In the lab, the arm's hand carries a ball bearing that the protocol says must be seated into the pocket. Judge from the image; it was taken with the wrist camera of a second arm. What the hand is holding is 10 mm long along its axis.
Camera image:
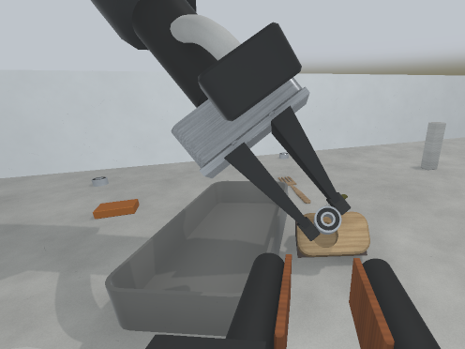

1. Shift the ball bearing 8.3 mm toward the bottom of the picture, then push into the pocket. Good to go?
Not yet. Swing the ball bearing's tail end 2 deg right, pivoting on its leading end. Then make that move, and push it straight in.
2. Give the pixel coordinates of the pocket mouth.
x=325, y=234
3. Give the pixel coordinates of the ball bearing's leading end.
x=326, y=221
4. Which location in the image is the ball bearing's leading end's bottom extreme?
x=327, y=234
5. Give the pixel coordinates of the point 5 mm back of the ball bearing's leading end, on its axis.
x=327, y=220
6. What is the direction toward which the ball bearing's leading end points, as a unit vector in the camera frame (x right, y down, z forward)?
[0.02, 0.32, 0.95]
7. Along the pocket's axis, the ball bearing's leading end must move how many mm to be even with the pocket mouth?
Unclear when looking along the axis: roughly 0 to 17 mm. A side view would settle it.
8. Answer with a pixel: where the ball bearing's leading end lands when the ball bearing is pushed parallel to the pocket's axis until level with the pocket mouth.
x=324, y=224
